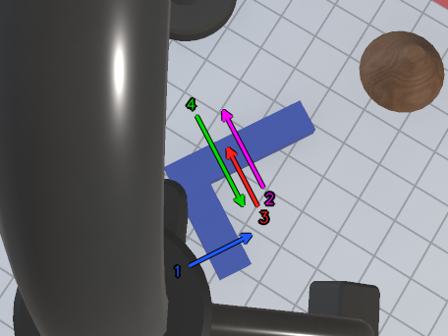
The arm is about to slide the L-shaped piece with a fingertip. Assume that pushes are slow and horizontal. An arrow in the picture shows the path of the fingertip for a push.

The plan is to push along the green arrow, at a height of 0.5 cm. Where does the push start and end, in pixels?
From (197, 116) to (242, 204)

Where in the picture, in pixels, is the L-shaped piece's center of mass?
(230, 179)

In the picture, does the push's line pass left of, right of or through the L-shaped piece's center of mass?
Through it

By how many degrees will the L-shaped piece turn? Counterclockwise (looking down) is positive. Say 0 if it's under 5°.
0
